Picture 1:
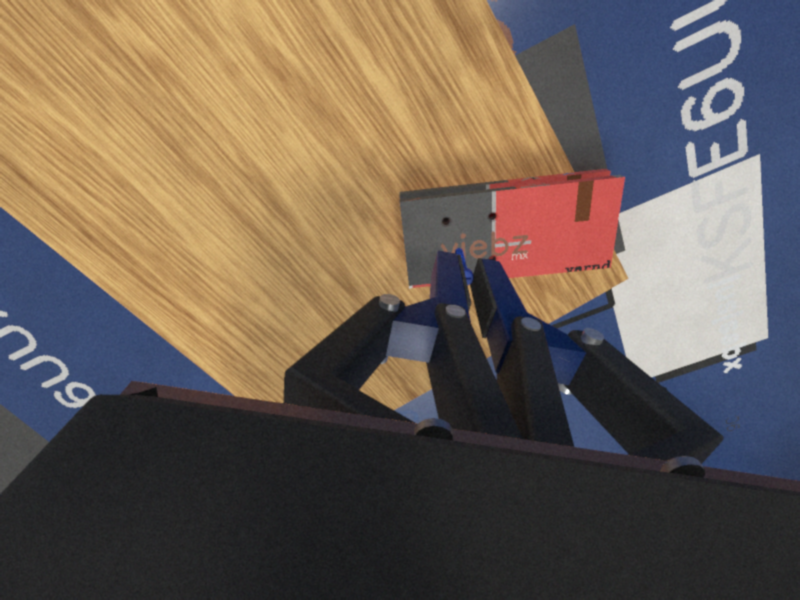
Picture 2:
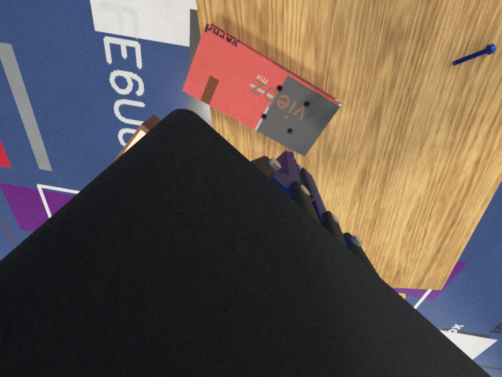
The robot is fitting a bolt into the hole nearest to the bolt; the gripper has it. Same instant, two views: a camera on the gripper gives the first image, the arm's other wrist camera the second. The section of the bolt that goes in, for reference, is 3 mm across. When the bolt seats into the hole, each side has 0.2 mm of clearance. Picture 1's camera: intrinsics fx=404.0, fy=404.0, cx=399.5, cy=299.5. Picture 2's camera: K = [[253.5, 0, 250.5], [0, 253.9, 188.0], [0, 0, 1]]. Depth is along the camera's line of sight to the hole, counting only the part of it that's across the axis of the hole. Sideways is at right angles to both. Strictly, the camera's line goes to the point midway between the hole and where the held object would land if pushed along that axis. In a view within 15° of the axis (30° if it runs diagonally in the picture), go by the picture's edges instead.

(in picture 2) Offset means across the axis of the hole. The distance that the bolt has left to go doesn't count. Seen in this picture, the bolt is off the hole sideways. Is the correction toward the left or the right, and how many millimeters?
Toward the right, 1 mm
